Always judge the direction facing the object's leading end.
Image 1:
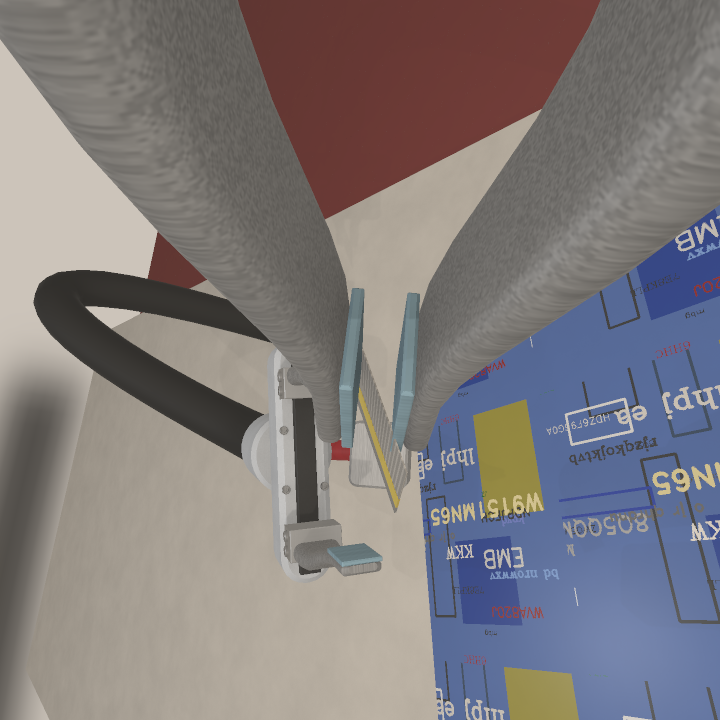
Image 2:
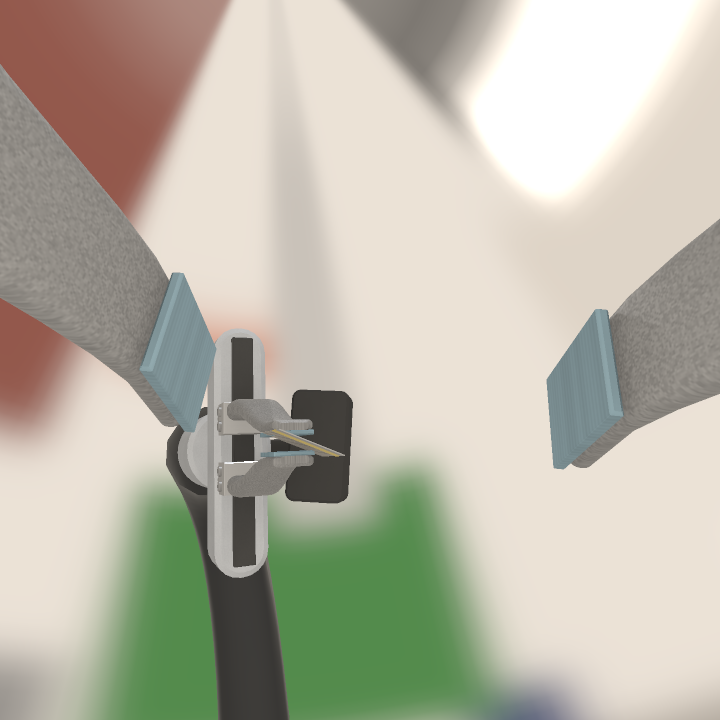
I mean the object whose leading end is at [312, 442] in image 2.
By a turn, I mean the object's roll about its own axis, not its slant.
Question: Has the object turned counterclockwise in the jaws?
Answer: No

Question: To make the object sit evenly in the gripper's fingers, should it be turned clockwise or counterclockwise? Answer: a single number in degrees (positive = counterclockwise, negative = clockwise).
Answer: 23

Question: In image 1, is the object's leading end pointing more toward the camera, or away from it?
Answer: Away
